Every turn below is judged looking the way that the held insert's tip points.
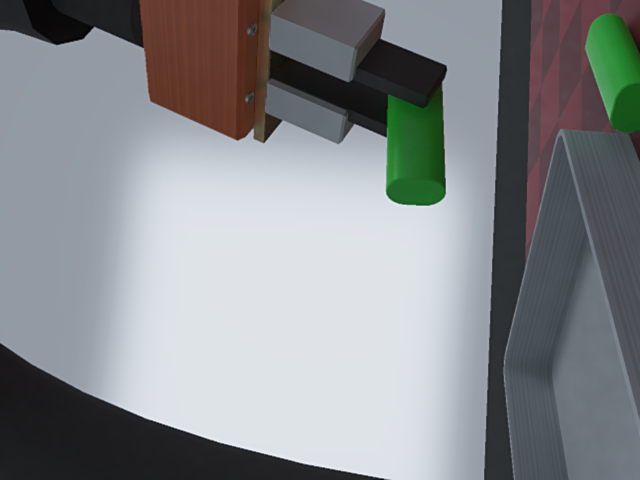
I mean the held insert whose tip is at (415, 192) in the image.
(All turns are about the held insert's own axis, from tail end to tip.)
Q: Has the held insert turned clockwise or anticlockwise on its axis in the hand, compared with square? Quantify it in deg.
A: 6° clockwise
